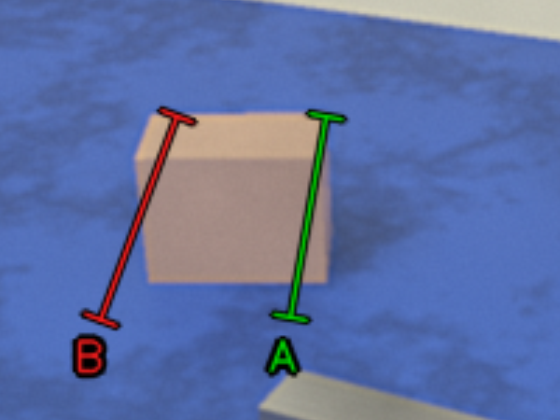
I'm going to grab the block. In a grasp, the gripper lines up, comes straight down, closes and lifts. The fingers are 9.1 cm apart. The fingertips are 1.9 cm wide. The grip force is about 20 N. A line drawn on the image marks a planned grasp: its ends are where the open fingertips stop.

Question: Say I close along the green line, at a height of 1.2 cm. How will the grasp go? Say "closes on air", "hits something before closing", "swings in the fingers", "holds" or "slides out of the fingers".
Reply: holds
